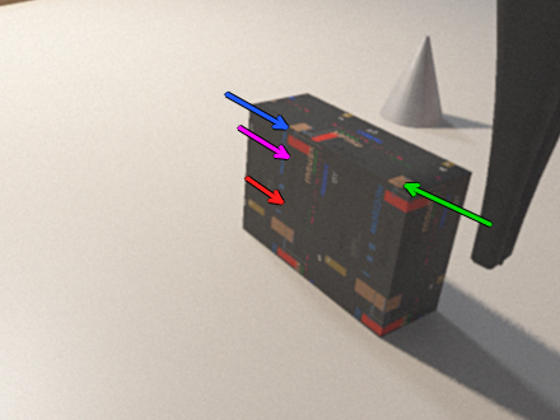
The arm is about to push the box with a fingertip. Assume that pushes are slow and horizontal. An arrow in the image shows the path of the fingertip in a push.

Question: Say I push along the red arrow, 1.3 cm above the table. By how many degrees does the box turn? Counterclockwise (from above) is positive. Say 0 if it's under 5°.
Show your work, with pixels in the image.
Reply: The push goes from [247, 178] to [281, 201].
In the image, it goes mostly right.
The center of mass is at [340, 204]. Projected to the push's height, it's at [335, 240].
The push's line passes through the center of mass.
Pushing right, through the center of mass, slides it with almost no turn.
Answer: 0
